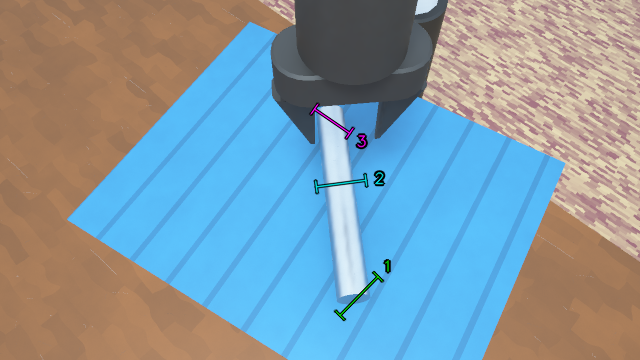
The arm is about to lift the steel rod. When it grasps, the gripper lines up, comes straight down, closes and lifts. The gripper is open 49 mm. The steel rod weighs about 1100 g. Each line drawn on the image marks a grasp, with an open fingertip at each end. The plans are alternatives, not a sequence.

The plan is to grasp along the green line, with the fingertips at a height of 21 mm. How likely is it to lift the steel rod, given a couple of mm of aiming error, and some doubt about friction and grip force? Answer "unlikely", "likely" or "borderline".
unlikely

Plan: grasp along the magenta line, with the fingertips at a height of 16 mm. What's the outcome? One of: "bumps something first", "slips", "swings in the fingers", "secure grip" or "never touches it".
slips
